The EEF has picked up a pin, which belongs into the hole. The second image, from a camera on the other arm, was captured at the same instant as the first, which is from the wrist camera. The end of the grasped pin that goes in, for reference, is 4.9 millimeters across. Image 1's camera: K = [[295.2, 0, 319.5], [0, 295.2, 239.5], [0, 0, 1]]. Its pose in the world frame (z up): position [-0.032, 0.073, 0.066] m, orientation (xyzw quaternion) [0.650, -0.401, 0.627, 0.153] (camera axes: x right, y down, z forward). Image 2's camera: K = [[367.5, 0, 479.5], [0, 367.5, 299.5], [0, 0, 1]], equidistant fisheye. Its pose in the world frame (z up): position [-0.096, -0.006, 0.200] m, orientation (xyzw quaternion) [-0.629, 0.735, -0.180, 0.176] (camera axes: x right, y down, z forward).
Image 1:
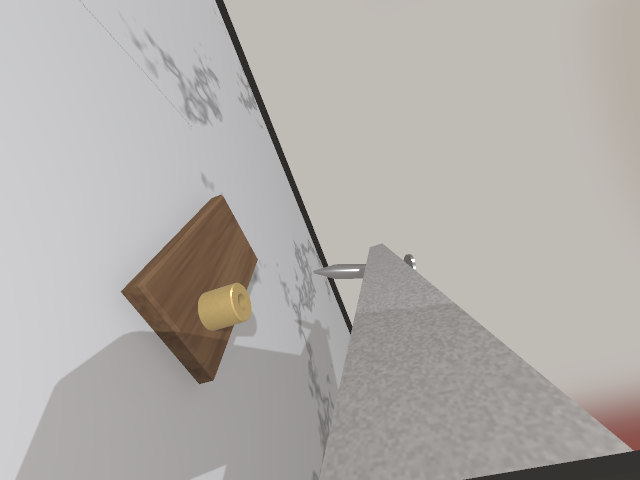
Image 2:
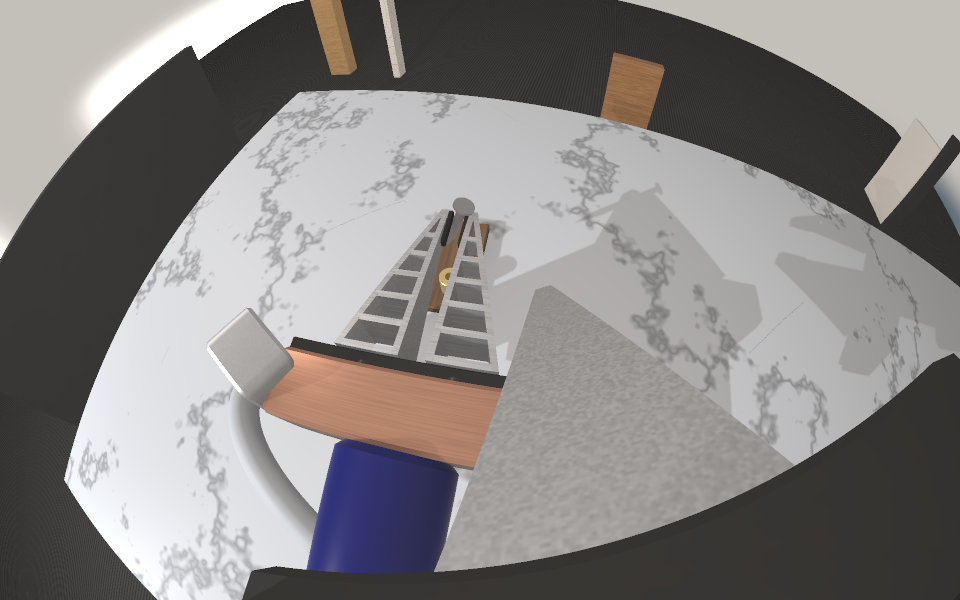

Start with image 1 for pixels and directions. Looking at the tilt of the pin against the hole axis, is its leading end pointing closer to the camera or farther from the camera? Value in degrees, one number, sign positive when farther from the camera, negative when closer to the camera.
-13

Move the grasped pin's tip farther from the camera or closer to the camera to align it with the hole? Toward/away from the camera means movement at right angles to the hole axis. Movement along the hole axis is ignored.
Closer

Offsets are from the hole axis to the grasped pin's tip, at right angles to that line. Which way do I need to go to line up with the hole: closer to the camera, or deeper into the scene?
Closer to the camera.

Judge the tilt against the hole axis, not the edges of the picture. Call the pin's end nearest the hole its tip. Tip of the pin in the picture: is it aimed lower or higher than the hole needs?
higher
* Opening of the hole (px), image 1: (242, 301)
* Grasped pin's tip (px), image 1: (313, 272)
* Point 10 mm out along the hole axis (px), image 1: (269, 293)
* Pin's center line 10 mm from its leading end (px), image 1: (343, 271)
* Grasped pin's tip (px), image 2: (447, 244)
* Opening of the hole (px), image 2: (449, 276)
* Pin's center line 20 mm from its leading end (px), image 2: (457, 221)
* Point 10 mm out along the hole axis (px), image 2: (447, 266)
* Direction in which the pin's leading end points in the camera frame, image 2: [-0.32, 0.44, 0.84]
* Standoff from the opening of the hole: 24.9 mm
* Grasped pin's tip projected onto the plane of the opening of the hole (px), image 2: (451, 269)
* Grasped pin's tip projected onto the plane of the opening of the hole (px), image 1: (245, 292)
